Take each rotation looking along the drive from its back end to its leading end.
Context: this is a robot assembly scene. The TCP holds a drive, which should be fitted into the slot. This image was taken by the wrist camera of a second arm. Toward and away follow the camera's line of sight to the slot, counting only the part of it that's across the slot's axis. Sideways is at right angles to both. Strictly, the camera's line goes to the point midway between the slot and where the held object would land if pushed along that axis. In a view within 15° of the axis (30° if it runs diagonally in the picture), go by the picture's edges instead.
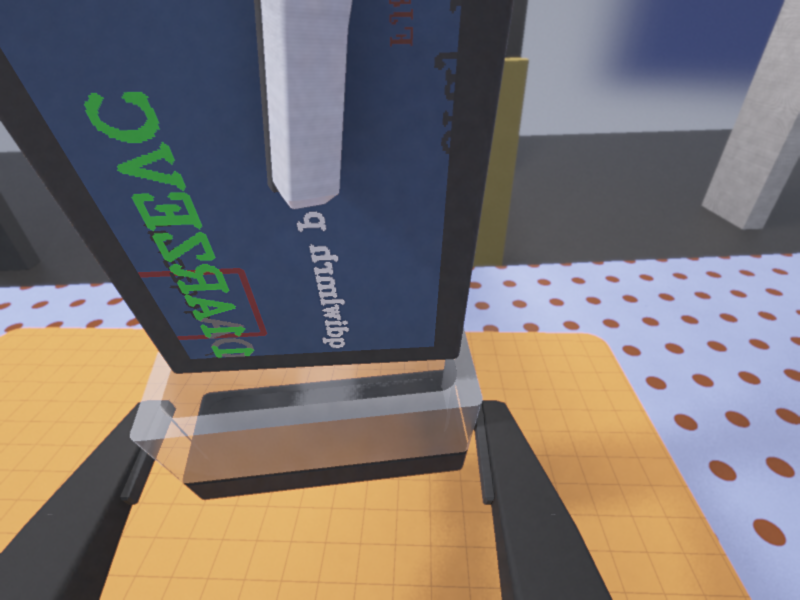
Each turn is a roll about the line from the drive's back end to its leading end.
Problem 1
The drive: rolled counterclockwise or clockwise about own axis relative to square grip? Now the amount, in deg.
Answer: clockwise, 28.5 degrees
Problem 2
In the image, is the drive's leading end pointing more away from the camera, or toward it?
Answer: away
